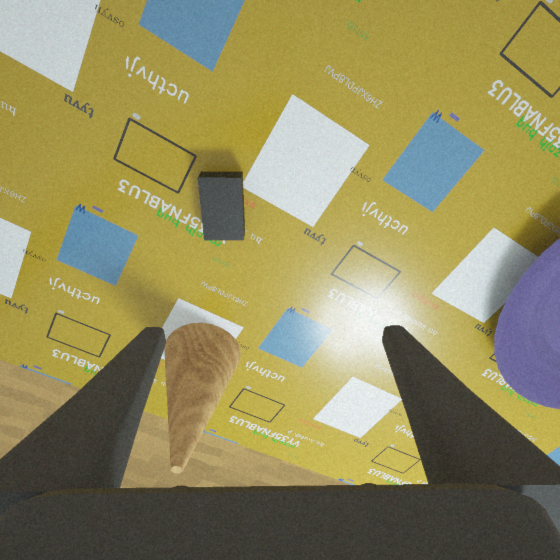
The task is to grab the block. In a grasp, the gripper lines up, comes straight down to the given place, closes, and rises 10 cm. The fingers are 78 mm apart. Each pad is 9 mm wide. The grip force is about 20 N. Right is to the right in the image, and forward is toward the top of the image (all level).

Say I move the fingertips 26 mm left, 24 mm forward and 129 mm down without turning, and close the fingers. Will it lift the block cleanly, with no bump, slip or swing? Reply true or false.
false
